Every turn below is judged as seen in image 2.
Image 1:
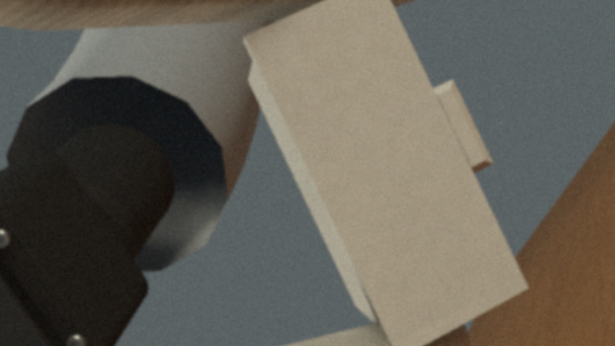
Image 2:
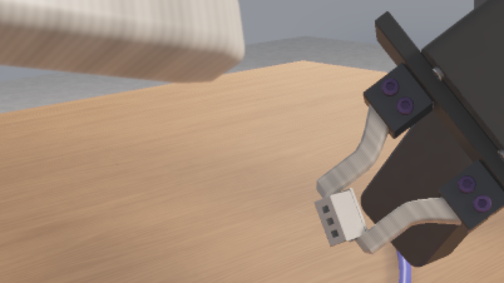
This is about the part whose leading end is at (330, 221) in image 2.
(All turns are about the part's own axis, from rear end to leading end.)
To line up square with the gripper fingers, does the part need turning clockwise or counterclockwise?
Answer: counterclockwise
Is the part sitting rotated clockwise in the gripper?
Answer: yes
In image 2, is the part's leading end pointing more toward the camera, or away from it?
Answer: toward
